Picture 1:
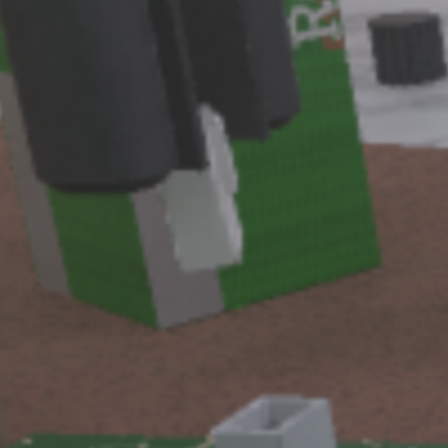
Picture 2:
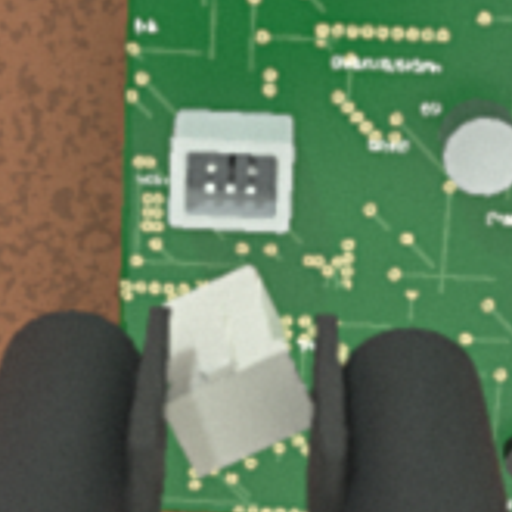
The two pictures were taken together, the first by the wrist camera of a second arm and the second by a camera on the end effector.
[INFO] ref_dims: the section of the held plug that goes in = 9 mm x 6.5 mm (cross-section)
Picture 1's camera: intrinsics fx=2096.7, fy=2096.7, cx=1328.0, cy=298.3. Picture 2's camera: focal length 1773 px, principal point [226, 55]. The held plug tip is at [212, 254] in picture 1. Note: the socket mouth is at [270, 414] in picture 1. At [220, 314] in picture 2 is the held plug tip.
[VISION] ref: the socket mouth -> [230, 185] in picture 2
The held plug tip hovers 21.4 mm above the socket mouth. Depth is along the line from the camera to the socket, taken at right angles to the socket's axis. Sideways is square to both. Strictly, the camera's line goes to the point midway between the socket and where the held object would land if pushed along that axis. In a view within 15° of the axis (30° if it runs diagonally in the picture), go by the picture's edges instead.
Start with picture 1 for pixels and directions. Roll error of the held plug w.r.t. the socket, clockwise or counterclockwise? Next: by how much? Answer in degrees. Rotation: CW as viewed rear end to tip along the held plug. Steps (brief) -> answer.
Across its tip, its midline runs from [183, 259] to [241, 250]
Matched to the socket, that would run from [187, 254] to [237, 255]
So it's rolled about 27° counterclockwise
=> 27° counterclockwise

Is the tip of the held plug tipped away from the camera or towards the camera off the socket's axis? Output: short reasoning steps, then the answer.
If it were straight, the held plug would be seen about 74° from end-on
It's seen about 68° from end-on
Its rear end leans 74 - 68 = 6° towards the camera, so its tip points away from the camera
=> away

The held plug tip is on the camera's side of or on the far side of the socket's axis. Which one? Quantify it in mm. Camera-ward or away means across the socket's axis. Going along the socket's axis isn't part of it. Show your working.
Picture 1: tip at [212, 254], socket at [270, 414]
Picture 2: tip at [220, 314], socket at [230, 185]
Let g be the gap along the axis, d the offset away from picture 1's camera, and s the offset to the right in picture 1
s ≈ -2.9 mm
In picture 1 it looks 20.8 mm out along the axis: 0.94 g + 0.34 d = 20.8
In picture 2 it looks -0.1 mm across the axis (right is positive): -0.81 d - 0.58 s = -0.1
Solving: g = 21.3 mm, d = 2.2 mm
=> 2.2 mm to the far side

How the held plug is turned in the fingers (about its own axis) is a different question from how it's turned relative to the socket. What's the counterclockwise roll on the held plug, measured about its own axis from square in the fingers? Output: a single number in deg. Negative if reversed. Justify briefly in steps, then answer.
Across its tip, its midline runs from [183, 259] to [241, 250]
Square in the fingers, that would run from [187, 254] to [237, 255]
So it's rolled about 27° counterclockwise
=> 27

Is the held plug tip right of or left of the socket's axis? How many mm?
2.9 mm left
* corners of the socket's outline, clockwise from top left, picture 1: [224, 428], [265, 400], [315, 401], [275, 429]
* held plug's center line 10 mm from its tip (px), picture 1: [191, 180]
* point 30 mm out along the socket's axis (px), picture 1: [226, 188]
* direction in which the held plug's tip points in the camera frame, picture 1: [0.02, 0.89, 0.45]
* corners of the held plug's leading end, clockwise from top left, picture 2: [157, 305], [251, 262], [282, 323], [188, 366]
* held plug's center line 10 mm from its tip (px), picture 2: [231, 368]
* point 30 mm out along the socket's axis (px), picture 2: [220, 320]
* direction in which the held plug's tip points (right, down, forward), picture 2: [-0.10, -0.30, 0.95]
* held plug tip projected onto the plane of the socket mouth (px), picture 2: [227, 219]
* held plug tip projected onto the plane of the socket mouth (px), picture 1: [244, 413]
